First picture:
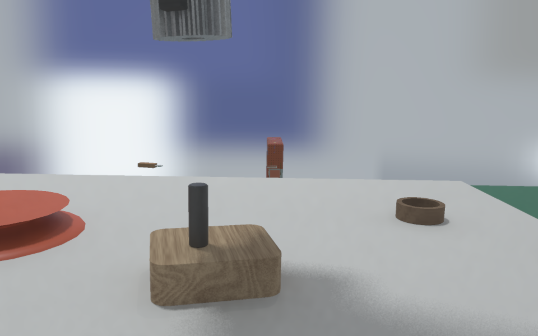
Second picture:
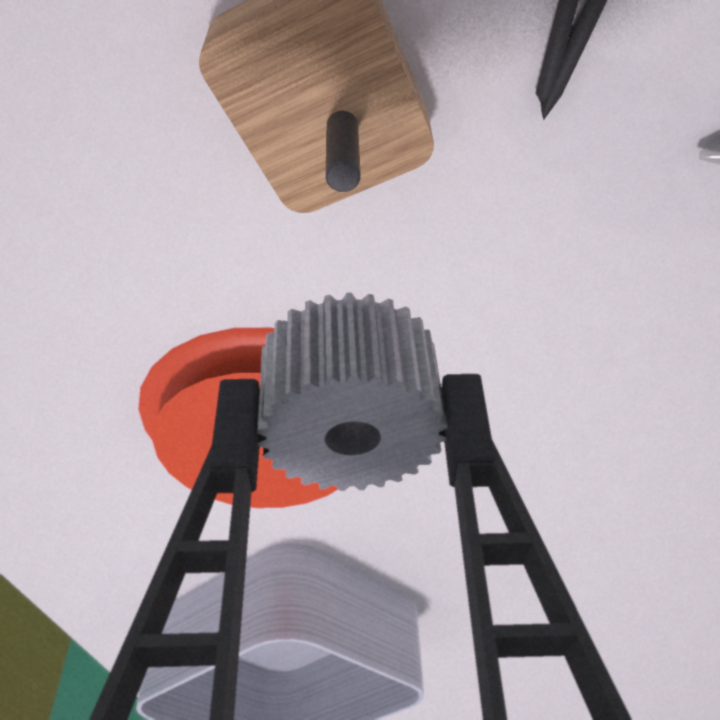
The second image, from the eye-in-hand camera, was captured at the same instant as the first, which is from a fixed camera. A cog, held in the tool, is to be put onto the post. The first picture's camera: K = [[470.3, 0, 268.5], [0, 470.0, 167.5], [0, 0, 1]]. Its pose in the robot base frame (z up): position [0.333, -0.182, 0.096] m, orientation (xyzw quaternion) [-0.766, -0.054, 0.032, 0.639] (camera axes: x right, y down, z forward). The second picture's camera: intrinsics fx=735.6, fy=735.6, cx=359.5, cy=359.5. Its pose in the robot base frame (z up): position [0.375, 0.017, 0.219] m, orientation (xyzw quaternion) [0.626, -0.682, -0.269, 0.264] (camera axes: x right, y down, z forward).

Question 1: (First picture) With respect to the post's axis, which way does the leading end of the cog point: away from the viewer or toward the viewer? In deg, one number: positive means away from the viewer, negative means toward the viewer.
0
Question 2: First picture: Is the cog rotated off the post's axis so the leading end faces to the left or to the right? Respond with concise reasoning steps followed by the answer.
Leading end at [193, 38]
10 mm back along its center line: [191, 14]
If it were straight, that would be at [192, 14]
The difference has a component of 1.3 px to the left
At about 2.34 px/mm, that's 1.3 / 2.34 = 0.6 mm
Its back end leans asin(0.6 / 10) = 3° that way, so its leading end points to the right
Final answer: right
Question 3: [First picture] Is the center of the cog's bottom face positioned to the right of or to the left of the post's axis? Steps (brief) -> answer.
Leading end at [193, 38], post at [198, 184]
Gap along the axis ≈ 65.3 mm
Pushed straight on, it lands at [194, 184]
Its miss has a component of 3.9 px to the left
Scale that way ≈ 2.19 px/mm
Offset = 3.9 / 2.19 = 1.8 mm
Final answer: left
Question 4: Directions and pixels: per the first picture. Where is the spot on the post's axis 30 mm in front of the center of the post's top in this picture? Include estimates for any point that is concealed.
[197, 119]
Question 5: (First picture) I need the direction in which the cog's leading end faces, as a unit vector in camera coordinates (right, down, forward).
[0.03, 0.98, 0.19]
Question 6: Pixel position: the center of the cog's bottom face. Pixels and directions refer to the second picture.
[348, 356]
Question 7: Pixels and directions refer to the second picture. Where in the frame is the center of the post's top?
[343, 177]
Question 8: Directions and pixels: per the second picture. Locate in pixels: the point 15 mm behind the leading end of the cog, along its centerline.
[351, 416]
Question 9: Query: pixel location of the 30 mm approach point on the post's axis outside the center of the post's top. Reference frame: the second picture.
[344, 245]
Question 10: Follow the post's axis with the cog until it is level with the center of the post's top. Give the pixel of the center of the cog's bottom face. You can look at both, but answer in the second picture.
[345, 183]
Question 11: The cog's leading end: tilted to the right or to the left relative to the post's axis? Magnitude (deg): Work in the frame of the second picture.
left, 1 degree
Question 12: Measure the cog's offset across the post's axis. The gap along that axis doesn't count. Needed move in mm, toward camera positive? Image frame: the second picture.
1.7 mm
